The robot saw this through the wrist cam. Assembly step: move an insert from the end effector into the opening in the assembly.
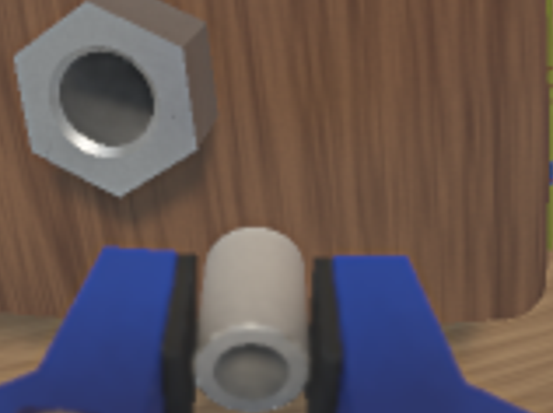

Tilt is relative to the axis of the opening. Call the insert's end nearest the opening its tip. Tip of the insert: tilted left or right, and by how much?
Left by 10°
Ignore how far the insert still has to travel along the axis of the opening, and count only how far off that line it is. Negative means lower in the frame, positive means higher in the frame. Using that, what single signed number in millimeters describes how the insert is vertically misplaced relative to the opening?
-13.5 mm
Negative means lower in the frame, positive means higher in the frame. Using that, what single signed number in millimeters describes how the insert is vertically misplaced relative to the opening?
-13.5 mm
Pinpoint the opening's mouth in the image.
(102, 102)
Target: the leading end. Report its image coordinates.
(254, 269)
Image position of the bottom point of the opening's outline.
(105, 149)
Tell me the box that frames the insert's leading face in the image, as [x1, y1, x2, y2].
[205, 227, 303, 308]
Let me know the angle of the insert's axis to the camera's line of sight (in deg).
33°
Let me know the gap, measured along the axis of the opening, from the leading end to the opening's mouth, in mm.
14.0 mm
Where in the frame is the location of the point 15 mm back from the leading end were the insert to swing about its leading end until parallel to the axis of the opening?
(226, 345)
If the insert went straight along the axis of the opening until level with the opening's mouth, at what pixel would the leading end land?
(274, 213)
